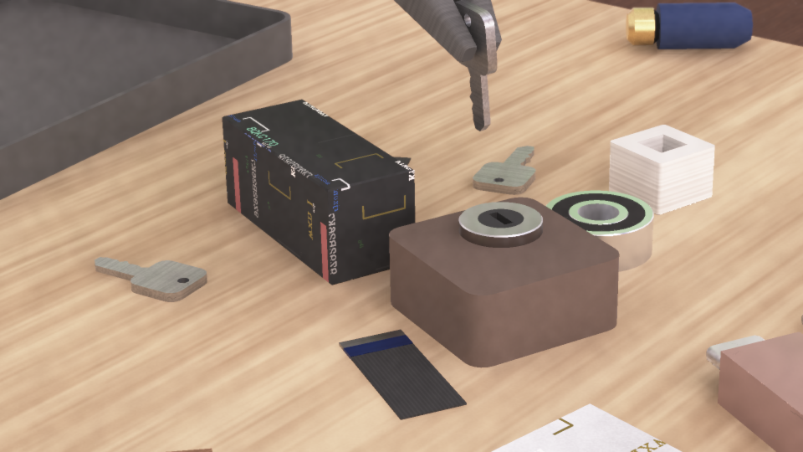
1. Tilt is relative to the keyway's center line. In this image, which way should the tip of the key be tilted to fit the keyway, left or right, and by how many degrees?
Left, 4.0 degrees
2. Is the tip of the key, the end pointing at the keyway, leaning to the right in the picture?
Yes
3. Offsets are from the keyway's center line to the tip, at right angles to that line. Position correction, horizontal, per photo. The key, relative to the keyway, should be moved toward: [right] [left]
Right
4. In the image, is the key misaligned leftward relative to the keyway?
Yes
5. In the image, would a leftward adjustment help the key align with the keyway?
No
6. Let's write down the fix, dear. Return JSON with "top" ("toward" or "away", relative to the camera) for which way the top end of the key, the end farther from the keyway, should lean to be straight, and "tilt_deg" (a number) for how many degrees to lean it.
{"top": "away", "tilt_deg": 2.8}
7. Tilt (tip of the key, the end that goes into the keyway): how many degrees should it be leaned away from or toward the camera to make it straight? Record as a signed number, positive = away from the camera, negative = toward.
-2.8°
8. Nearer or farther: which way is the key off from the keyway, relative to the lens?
Farther
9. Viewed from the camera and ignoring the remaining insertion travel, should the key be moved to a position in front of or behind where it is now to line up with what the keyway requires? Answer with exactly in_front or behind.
in_front
